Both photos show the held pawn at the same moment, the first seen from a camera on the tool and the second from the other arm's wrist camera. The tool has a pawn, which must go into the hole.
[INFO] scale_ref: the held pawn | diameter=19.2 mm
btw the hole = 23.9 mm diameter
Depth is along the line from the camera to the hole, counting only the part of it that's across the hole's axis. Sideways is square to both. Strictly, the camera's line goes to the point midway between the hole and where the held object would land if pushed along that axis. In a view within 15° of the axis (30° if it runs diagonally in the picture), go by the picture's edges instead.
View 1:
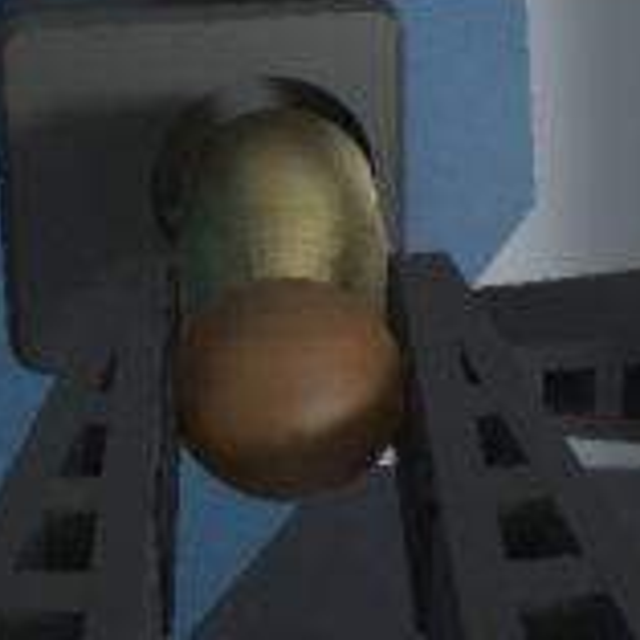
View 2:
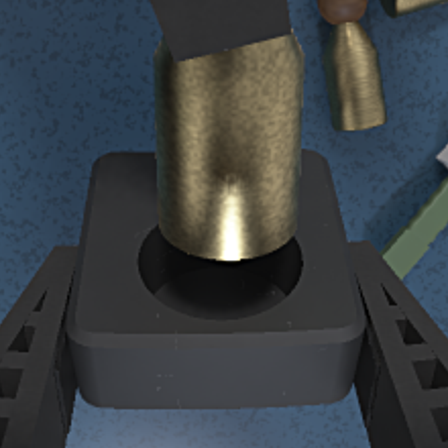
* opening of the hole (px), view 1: [264, 184]
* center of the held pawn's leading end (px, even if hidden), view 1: [277, 196]
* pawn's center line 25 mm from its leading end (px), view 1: [282, 293]
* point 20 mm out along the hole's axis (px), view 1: [305, 251]
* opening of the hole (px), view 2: [220, 258]
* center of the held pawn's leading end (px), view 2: [227, 223]
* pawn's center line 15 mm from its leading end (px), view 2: [228, 127]
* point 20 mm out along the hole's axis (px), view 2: [221, 151]
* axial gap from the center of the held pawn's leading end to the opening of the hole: 7 mm
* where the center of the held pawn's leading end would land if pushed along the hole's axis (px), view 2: [227, 258]
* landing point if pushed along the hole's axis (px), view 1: [263, 175]
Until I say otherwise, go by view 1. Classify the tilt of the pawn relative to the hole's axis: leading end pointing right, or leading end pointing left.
right
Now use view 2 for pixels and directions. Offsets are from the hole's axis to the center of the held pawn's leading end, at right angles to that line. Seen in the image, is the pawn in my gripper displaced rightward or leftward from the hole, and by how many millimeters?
Rightward, 1 mm
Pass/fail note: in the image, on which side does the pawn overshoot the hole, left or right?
Right
